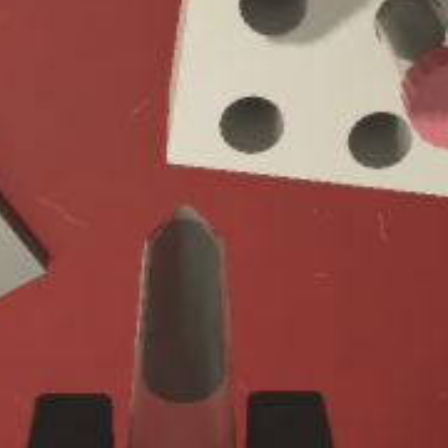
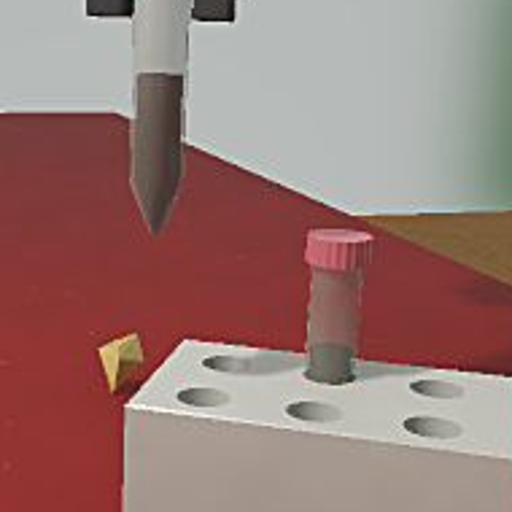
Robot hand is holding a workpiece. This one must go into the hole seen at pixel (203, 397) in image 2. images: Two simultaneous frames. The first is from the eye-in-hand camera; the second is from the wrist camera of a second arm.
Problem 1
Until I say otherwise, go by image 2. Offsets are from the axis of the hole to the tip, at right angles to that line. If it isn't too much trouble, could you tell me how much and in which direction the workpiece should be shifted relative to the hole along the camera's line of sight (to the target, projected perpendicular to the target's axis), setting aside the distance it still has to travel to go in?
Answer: 7 mm toward the camera

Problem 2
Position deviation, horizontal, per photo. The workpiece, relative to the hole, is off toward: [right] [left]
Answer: Left

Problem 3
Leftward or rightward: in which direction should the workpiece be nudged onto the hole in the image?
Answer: Rightward

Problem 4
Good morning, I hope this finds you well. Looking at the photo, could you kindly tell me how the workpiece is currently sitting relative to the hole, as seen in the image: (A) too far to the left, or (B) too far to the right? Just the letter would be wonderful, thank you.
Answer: A
